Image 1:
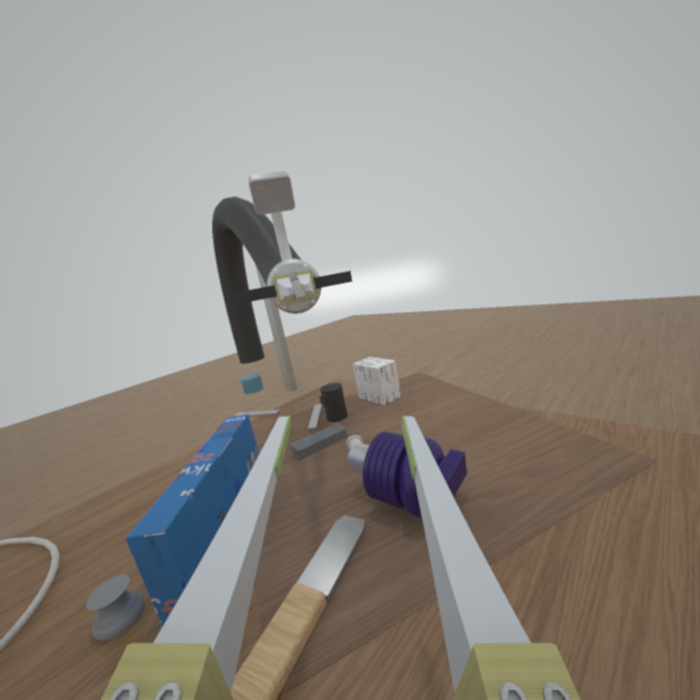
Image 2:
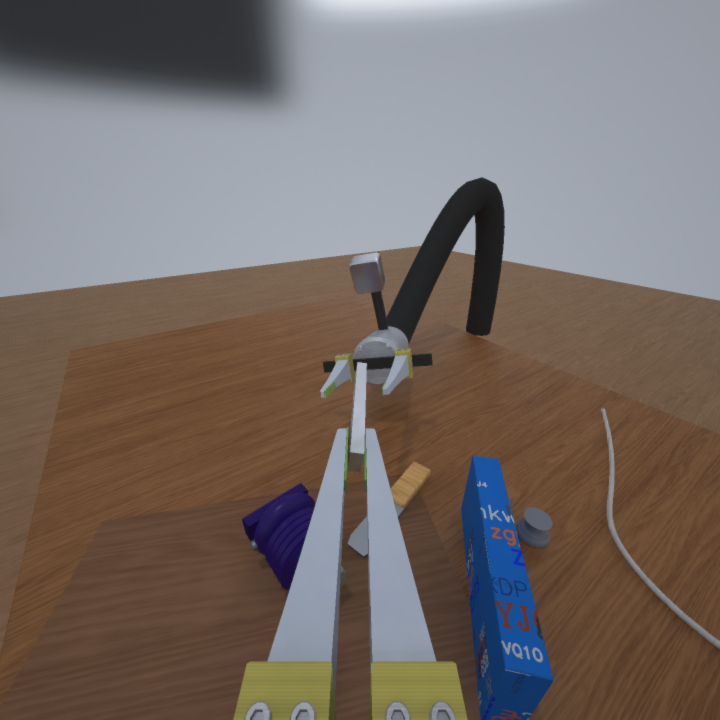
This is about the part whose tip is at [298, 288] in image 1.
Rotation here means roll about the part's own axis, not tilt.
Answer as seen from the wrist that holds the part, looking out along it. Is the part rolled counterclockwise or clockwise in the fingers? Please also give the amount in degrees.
9° clockwise
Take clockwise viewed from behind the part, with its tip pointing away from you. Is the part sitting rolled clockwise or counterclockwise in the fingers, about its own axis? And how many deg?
9° clockwise
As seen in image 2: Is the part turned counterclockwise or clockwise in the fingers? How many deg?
9° clockwise
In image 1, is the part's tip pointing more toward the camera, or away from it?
Toward
